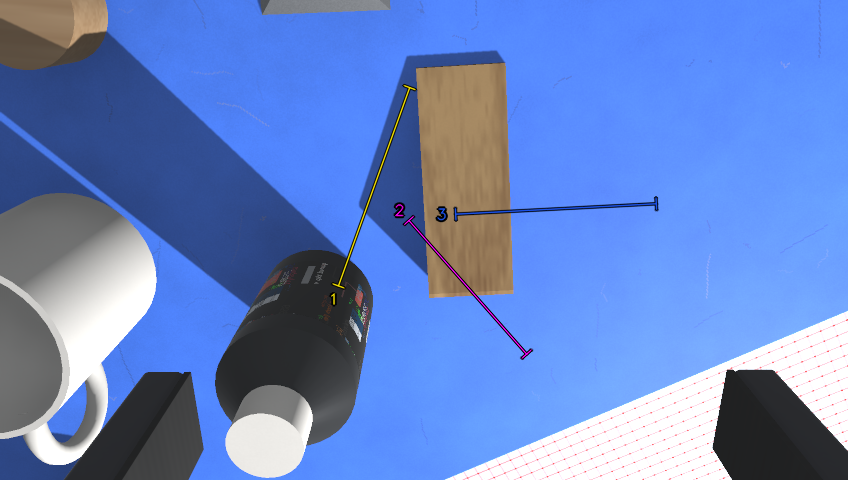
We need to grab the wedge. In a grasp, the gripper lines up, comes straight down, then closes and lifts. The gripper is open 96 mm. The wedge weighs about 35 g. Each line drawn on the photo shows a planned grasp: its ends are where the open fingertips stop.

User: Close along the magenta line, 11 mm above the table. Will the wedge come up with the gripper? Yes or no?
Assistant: No
